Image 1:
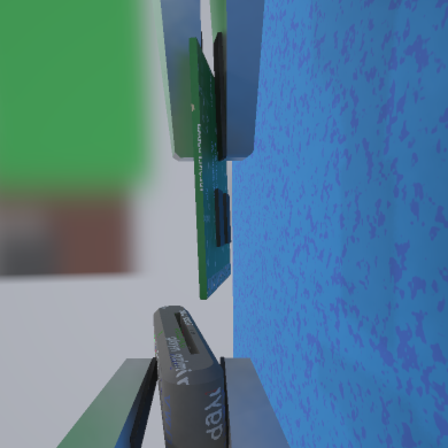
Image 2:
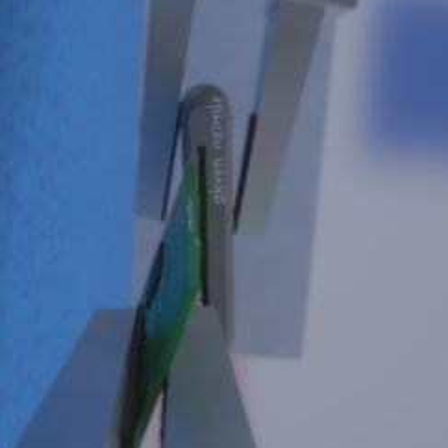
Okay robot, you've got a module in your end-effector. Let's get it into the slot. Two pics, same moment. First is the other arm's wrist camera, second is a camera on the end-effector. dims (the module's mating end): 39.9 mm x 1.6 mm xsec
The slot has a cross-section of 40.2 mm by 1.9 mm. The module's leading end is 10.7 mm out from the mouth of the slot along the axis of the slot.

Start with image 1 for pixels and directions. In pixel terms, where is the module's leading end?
(218, 285)
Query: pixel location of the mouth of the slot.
(184, 329)
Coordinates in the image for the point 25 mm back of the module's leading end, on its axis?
(214, 185)
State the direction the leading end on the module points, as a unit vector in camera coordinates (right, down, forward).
[0.04, 1.00, 0.04]
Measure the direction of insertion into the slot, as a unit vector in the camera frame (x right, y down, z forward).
[0.04, 1.00, 0.04]
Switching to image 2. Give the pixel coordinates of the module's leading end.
(161, 246)
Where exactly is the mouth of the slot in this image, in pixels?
(203, 229)
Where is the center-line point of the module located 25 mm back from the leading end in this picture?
(156, 308)
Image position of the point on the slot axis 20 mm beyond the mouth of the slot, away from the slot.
(205, 270)
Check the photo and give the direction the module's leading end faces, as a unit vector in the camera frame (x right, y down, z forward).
[0.01, -0.24, 0.97]
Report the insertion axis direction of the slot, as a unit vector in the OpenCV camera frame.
[0.01, -0.24, 0.97]
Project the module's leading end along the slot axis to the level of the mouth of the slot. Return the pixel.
(163, 226)
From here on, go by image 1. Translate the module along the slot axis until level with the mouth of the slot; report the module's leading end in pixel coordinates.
(220, 327)
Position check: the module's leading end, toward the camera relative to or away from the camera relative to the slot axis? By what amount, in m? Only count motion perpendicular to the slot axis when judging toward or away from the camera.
0.000 m
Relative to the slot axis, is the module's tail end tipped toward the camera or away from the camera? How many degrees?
0.0 deg
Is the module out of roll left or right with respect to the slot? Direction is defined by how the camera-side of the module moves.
Left
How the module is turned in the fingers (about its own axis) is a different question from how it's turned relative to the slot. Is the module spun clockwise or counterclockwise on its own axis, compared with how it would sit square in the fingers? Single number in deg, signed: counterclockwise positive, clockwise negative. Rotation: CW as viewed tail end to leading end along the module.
-20.0
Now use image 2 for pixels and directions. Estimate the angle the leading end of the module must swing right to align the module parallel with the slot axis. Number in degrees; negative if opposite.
0.0
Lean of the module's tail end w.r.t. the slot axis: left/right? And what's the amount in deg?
0.0 deg
